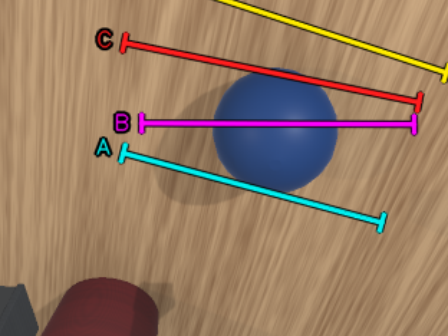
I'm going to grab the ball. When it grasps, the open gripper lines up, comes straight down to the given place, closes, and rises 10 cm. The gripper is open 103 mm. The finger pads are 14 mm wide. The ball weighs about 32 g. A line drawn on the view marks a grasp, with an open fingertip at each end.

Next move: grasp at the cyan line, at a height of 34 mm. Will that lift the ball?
No
